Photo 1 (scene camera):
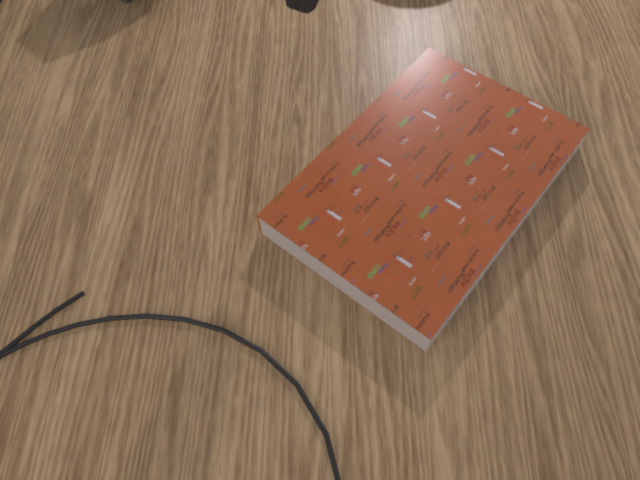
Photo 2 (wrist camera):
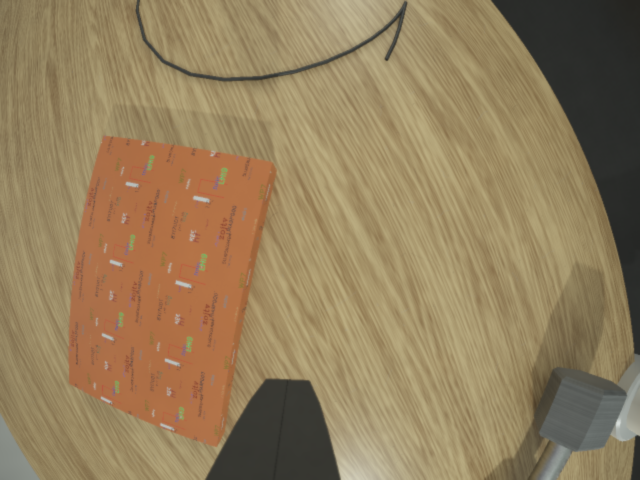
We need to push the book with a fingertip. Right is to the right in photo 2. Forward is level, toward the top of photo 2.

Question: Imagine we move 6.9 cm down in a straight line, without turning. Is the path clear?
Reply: Yes.
